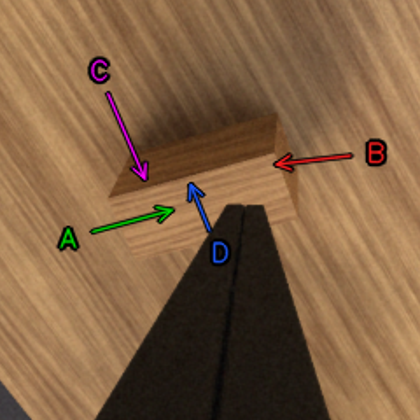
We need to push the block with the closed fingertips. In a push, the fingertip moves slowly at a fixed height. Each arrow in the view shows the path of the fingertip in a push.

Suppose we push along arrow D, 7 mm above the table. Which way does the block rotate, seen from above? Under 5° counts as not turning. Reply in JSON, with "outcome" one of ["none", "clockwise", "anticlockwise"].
{"outcome": "clockwise"}
